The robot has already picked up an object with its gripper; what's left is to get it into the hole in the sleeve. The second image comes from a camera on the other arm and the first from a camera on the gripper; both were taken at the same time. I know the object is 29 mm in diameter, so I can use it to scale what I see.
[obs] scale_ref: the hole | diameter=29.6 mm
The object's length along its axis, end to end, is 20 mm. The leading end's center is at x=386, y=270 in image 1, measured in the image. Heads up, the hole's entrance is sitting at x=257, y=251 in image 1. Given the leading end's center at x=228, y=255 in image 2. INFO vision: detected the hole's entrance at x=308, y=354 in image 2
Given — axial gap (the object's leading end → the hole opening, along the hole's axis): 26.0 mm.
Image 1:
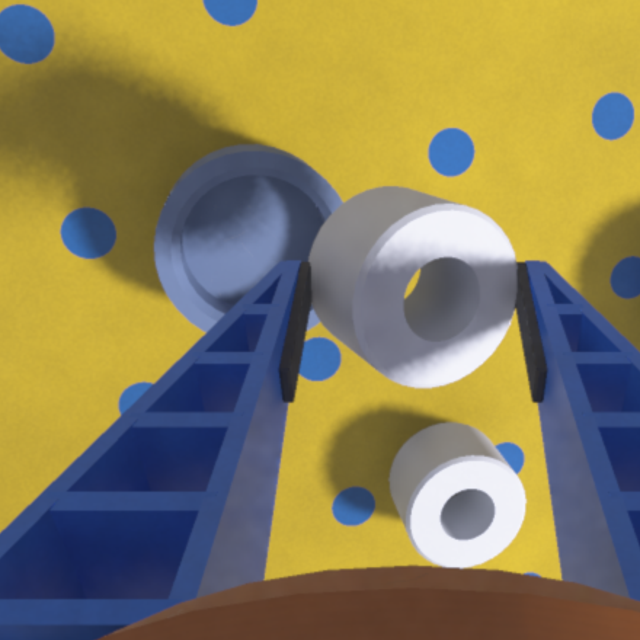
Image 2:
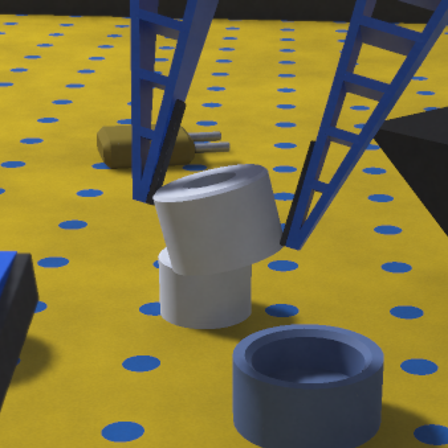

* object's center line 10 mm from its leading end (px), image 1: x=413, y=284
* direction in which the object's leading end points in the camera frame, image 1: [-0.46, -0.27, 0.84]
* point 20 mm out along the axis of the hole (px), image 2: x=310, y=282
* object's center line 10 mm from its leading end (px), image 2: x=219, y=217
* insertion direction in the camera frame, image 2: [-0.03, 0.92, 0.40]
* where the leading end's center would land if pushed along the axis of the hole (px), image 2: x=229, y=348
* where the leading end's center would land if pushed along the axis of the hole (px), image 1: x=360, y=242
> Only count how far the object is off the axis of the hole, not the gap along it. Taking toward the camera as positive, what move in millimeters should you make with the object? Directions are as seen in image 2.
3.4 mm
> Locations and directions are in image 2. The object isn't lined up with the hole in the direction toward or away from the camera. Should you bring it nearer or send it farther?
Nearer
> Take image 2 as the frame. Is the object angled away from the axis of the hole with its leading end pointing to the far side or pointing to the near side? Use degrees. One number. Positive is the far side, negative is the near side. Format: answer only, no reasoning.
-5
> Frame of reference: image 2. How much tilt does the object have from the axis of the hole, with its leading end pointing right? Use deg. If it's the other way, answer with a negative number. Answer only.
14
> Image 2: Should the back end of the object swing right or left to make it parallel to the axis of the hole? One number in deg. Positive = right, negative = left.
14
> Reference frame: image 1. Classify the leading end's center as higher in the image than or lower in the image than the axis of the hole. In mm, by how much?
0.9 mm higher
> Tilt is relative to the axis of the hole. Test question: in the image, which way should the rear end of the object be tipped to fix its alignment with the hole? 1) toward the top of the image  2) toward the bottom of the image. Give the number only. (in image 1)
1
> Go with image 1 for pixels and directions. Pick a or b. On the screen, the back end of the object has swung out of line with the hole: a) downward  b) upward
a
